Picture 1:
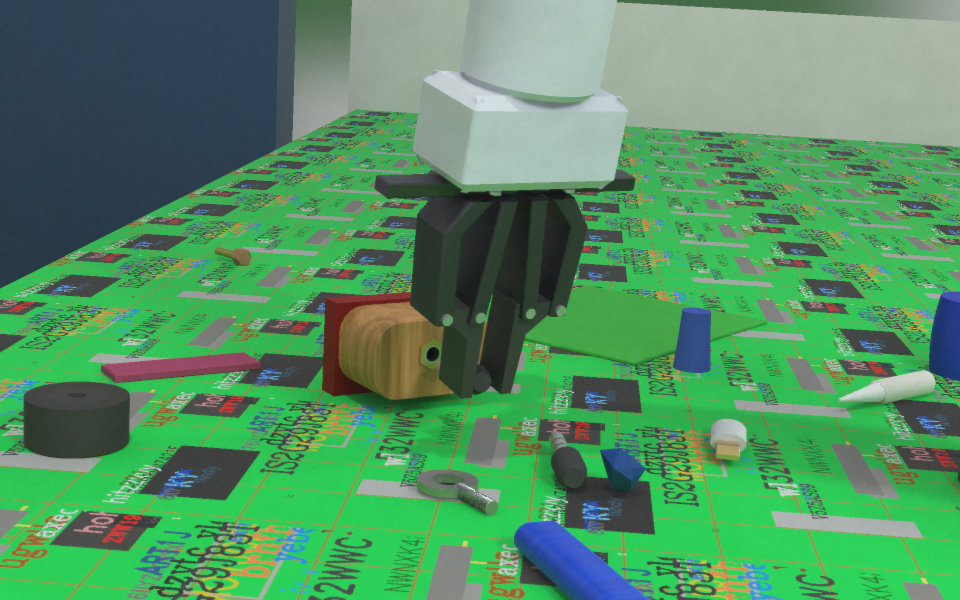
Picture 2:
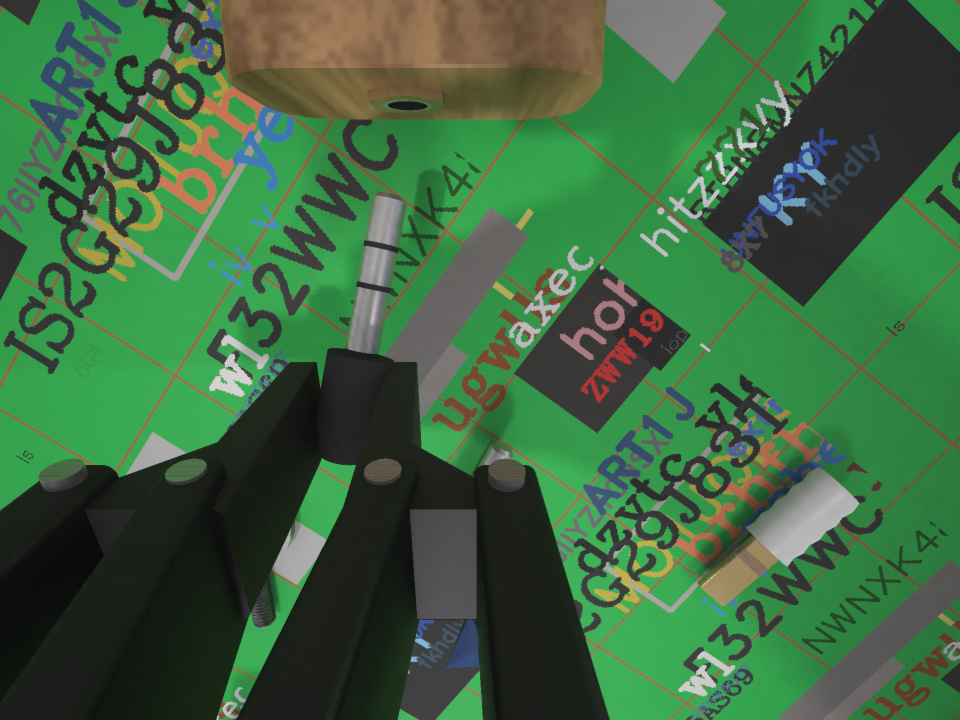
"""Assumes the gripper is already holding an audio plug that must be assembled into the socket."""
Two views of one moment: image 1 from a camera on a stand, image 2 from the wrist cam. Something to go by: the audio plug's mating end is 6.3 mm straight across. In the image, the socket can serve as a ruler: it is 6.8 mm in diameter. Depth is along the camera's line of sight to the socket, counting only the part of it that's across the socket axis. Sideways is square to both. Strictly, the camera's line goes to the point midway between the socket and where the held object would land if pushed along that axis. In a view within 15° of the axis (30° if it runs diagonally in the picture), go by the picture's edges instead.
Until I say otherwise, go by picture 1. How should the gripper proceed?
Tilt the audio plug's rear end 14° farther from the camera, pivoting on its leading end. Move the audio plug 3.2 mm up in the image and 2.7 mm farther from the camera. Then guide it straight in.
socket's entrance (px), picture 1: (432, 354)
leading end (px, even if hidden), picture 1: (441, 366)
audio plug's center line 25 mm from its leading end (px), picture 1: (461, 373)
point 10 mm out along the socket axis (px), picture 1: (444, 359)
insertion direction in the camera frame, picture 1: [-0.53, -0.20, 0.83]
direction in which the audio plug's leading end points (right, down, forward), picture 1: [-0.35, -0.08, 0.93]
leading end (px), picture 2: (390, 195)
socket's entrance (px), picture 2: (407, 105)
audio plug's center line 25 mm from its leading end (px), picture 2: (366, 329)
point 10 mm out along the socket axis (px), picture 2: (409, 167)
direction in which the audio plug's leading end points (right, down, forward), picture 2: [0.20, -0.97, -0.11]
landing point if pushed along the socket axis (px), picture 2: (387, 108)
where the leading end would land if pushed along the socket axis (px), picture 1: (425, 358)
